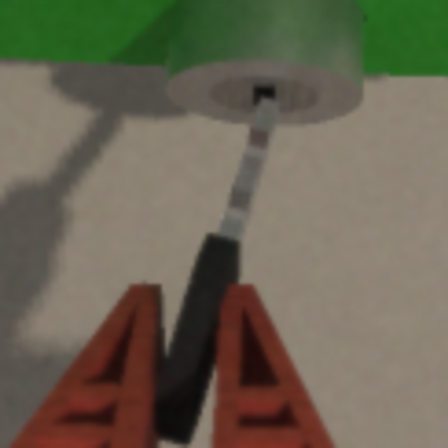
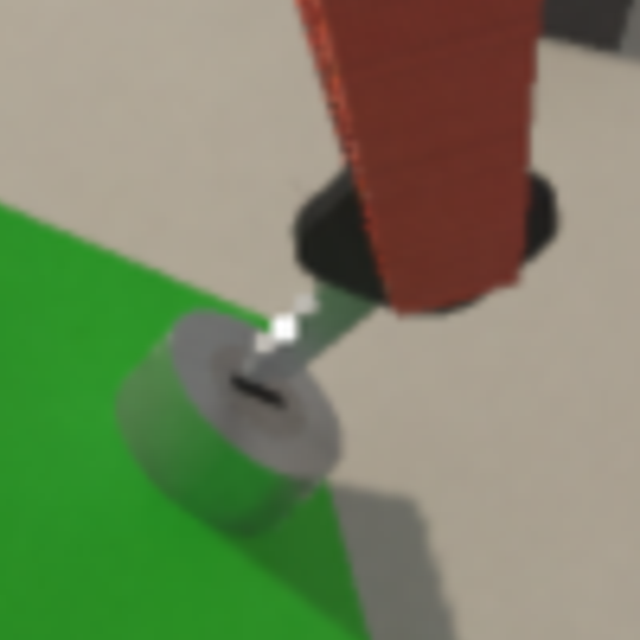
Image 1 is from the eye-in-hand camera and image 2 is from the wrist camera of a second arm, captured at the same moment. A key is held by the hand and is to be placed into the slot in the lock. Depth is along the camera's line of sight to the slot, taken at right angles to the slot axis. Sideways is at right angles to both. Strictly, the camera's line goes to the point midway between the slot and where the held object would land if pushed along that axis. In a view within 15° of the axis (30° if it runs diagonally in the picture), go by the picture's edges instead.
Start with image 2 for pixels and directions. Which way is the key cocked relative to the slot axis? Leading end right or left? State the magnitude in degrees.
6 degrees left

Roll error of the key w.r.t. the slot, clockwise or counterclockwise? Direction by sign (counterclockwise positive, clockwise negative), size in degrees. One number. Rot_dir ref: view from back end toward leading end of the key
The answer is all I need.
0

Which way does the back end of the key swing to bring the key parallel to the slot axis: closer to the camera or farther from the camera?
farther

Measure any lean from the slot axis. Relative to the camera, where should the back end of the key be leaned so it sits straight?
Away from the camera

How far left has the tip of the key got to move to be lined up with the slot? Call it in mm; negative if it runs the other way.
-2.1

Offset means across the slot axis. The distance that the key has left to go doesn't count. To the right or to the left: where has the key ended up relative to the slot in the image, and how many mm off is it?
To the left, 2.1 mm

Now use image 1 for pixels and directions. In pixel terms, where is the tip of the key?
(270, 102)

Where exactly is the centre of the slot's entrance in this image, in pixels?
(264, 95)

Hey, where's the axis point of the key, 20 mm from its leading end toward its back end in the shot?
(222, 263)

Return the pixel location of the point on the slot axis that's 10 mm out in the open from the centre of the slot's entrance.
(260, 177)

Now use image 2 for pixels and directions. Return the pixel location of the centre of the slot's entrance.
(258, 392)

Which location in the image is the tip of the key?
(250, 371)

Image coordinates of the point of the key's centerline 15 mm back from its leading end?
(335, 301)

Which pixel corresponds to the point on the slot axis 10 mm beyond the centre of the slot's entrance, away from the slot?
(314, 332)

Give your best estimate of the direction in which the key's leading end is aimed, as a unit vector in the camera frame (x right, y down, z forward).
[-0.56, 0.49, 0.66]

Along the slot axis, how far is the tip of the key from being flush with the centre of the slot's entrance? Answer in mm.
1.5 mm

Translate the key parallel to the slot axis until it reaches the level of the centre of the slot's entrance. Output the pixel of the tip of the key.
(242, 380)

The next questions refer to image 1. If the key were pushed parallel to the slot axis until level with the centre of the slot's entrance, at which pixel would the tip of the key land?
(271, 90)

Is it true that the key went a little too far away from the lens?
No
